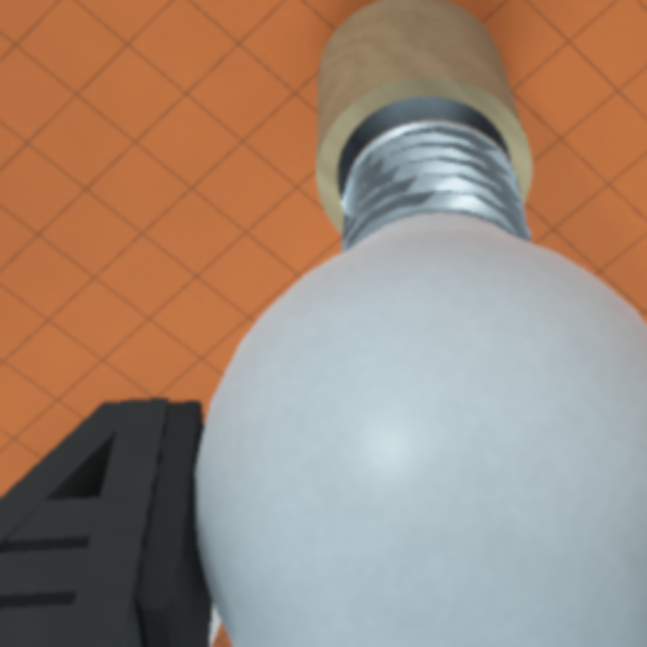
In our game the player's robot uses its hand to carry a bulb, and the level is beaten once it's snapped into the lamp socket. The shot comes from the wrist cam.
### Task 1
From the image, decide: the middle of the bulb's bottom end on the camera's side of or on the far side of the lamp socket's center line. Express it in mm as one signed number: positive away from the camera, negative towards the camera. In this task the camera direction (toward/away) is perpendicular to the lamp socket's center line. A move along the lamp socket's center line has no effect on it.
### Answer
-2

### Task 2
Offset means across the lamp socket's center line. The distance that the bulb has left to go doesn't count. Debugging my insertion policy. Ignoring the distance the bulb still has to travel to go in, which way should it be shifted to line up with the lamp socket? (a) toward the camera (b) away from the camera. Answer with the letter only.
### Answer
b

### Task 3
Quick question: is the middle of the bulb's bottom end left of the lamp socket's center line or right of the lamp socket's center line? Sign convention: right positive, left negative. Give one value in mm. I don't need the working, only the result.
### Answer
0

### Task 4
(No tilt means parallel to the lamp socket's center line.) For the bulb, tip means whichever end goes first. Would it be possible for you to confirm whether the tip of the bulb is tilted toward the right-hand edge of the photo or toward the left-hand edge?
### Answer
It is tilted toward the right-hand edge.
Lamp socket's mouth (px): (424, 175)
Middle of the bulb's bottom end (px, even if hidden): (431, 193)
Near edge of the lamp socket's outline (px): (412, 97)
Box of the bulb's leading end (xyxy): [351, 121, 512, 261]
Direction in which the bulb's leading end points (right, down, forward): [0.01, -0.40, 0.91]
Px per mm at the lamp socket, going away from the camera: 8.6
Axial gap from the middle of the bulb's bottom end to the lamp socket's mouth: 8 mm
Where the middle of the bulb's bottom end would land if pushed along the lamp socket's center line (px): (425, 153)
